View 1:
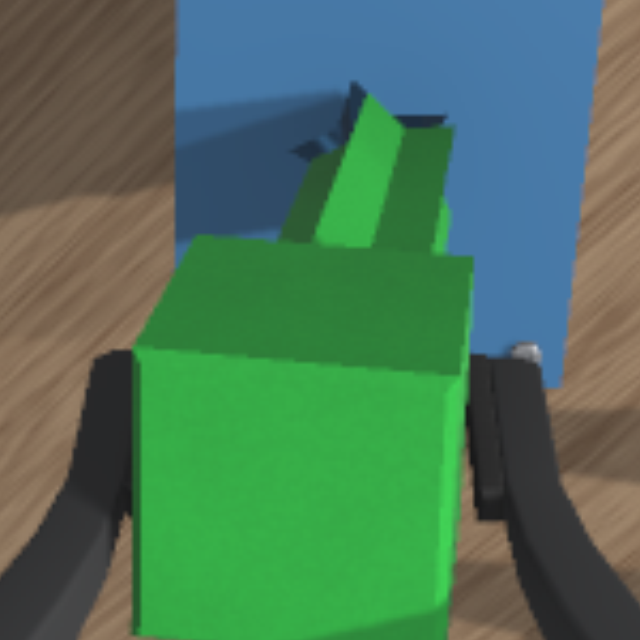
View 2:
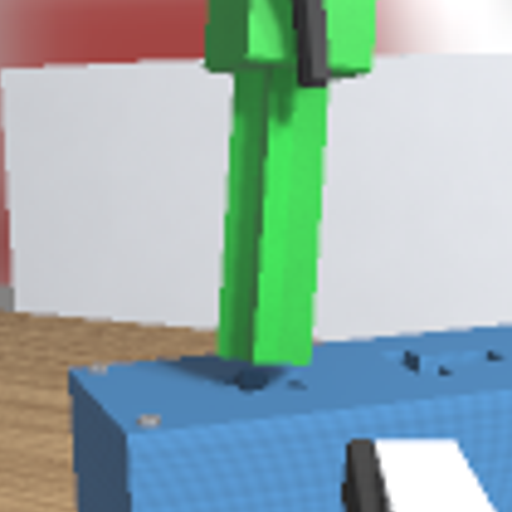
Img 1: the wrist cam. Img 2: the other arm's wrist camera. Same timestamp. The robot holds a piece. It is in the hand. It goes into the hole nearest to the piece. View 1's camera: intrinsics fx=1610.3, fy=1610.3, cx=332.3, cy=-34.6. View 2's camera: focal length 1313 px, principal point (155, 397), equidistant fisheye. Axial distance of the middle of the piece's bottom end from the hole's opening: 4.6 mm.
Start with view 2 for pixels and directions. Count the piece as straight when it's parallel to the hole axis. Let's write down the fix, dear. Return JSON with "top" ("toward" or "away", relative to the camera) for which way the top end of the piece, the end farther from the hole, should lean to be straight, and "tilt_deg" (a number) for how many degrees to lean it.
{"top": "toward", "tilt_deg": 7}
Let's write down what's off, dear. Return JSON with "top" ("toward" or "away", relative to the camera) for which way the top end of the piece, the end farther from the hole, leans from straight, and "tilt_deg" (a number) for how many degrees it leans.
{"top": "away", "tilt_deg": 7}
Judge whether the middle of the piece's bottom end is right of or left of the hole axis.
right
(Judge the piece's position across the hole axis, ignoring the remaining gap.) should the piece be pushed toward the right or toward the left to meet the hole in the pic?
toward the left
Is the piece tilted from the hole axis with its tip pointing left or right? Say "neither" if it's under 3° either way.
left
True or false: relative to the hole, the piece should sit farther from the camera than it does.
True
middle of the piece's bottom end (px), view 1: (389, 165)
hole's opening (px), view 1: (374, 155)
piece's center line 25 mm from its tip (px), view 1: (369, 236)
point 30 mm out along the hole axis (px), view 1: (369, 270)
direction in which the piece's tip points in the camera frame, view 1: [0.13, -0.22, 0.97]
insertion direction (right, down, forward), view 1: [0.05, -0.35, 0.94]
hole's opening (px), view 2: (259, 379)
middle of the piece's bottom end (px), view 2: (266, 359)
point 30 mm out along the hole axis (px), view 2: (255, 237)
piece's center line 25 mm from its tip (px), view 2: (275, 239)
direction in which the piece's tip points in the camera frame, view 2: [-0.06, 0.99, 0.14]
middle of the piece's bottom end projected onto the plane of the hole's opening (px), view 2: (267, 381)
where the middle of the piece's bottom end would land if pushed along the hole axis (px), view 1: (390, 150)
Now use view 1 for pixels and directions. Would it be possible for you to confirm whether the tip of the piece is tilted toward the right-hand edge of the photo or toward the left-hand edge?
It is tilted toward the right-hand edge.
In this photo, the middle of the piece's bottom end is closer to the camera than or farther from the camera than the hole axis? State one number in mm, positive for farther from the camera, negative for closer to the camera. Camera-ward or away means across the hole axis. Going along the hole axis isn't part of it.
-1.0
